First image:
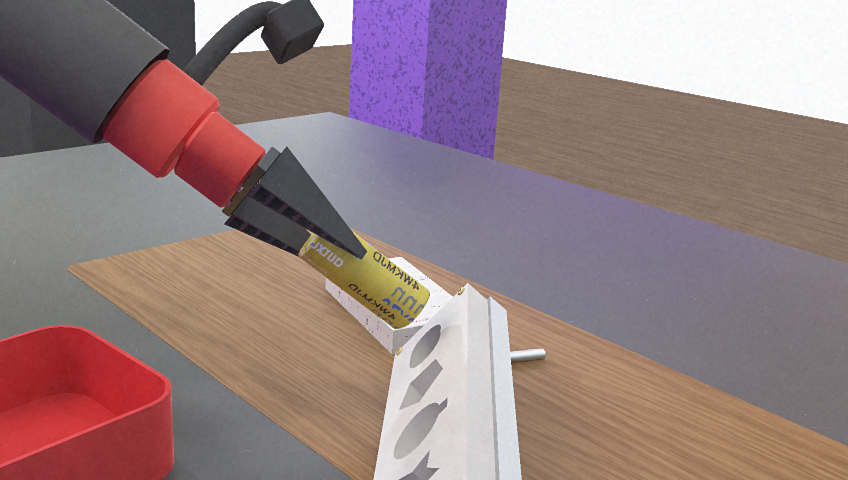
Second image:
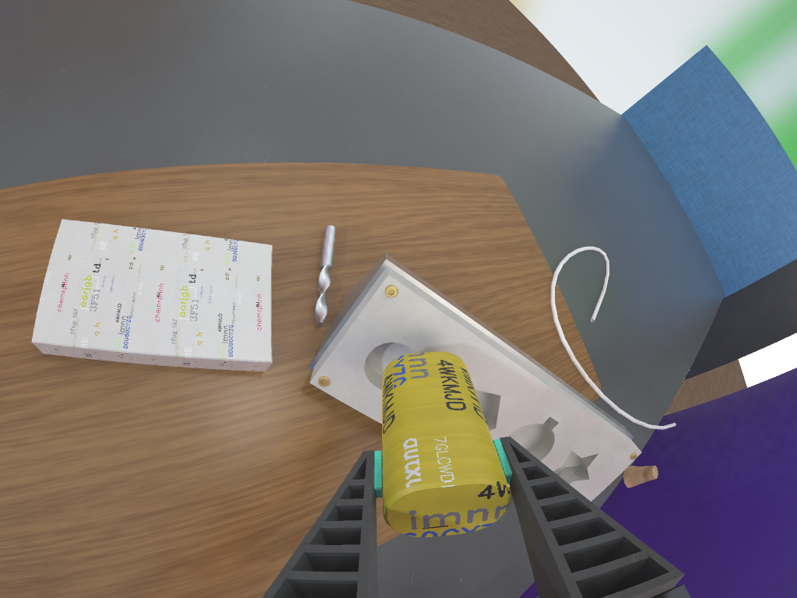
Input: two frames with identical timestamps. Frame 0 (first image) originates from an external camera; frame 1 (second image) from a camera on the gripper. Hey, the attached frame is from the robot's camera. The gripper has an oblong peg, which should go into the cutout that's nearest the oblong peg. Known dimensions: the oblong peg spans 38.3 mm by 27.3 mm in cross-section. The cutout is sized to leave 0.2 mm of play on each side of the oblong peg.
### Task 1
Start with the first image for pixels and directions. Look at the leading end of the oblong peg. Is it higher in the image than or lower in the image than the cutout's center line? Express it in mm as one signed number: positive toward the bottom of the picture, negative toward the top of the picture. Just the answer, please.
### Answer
-11
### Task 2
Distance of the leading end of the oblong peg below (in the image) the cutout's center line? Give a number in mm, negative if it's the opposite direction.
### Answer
-11
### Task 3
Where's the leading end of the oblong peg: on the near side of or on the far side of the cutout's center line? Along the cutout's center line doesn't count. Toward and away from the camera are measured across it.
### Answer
near side
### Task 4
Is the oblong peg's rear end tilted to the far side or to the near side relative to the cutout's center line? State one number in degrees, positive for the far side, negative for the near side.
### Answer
0
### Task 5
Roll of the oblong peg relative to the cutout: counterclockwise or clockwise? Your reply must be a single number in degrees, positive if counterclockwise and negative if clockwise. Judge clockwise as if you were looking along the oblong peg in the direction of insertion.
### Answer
40
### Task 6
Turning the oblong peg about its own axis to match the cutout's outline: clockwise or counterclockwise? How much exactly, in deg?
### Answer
clockwise, 40 degrees
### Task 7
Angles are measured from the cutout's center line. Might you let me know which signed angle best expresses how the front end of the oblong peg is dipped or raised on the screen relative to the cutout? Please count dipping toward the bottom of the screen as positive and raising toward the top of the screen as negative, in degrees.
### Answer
-3°
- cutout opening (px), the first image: (425, 346)
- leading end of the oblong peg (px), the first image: (413, 310)
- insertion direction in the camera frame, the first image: [0.74, 0.65, 0.19]
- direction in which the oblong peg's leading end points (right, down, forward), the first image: [0.77, 0.61, 0.19]
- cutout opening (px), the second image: (400, 372)
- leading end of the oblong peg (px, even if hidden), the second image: (425, 377)
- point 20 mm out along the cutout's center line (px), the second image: (403, 394)
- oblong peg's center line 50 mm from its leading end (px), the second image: (438, 456)
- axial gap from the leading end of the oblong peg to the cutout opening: 22 mm
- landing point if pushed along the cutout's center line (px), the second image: (420, 355)
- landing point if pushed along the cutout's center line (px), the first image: (439, 333)
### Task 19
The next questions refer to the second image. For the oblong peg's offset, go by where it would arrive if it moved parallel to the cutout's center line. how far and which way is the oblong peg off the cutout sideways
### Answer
11 mm right
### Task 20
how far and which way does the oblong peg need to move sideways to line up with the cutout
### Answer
11 mm left
